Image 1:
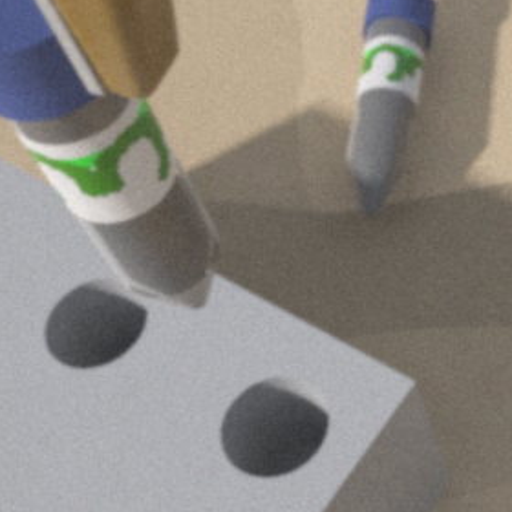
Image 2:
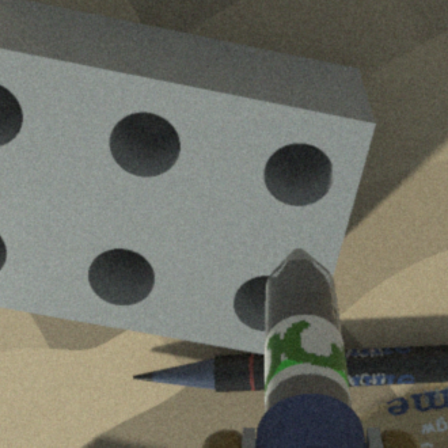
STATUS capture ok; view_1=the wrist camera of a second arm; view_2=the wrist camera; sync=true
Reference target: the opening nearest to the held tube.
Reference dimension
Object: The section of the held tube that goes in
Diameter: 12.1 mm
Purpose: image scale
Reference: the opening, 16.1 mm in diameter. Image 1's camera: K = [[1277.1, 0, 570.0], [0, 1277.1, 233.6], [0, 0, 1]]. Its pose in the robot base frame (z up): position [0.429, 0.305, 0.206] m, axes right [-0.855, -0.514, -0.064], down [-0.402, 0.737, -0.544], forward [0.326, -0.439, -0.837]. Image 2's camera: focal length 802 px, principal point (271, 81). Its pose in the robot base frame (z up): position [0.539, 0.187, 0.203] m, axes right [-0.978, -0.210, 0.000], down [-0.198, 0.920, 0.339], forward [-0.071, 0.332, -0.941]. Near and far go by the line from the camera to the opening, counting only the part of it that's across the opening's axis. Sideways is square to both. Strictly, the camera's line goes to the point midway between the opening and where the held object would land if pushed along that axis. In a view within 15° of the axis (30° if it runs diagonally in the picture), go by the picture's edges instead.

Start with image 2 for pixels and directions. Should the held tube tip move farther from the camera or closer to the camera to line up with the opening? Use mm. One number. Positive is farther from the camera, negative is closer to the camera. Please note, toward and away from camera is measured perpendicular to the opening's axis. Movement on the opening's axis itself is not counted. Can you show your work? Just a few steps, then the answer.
Image 2: tip at (298, 255), opening at (298, 175)
Image 1: tip at (196, 299), opening at (274, 426)
Let g be the gap along the axis, d the offset away from image 2's camera, and s the offset to the right in image 2
s ≈ -1.1 mm
In image 2 it looks 14.8 mm out along the axis: 0.45 g + 0.89 d + 0.01 s = 14.8
In image 1 it looks 18.4 mm out along the axis: 0.49 g - 0.56 d - 0.66 s = 18.4
Solving: g = 34.9 mm, d = -1.0 mm
Final answer: 1.0
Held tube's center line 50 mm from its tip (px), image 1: (26, 23)
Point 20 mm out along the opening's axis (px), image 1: (236, 363)
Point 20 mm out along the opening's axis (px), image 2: (301, 219)
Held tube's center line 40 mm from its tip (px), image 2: (308, 410)
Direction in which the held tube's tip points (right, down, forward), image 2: [0.00, -0.34, 0.94]
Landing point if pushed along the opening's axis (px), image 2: (293, 171)
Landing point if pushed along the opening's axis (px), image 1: (270, 419)
